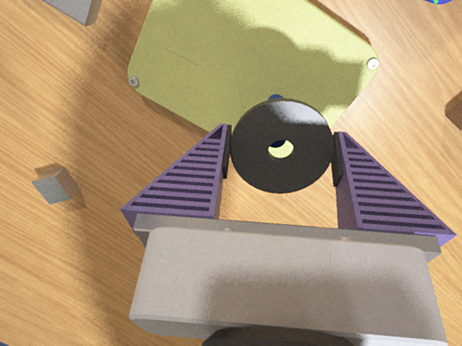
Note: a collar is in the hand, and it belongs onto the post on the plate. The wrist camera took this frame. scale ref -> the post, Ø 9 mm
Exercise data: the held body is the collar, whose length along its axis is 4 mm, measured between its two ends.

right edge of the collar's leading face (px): (331, 145)
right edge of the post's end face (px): (286, 138)
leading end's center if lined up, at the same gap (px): (275, 145)
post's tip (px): (275, 138)
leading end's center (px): (280, 146)
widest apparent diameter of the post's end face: 22 px
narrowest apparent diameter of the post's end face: 19 px
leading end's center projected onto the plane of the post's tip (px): (280, 139)
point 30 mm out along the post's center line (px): (275, 180)
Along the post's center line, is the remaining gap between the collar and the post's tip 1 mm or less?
no
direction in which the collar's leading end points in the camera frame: [0.07, -0.51, 0.86]
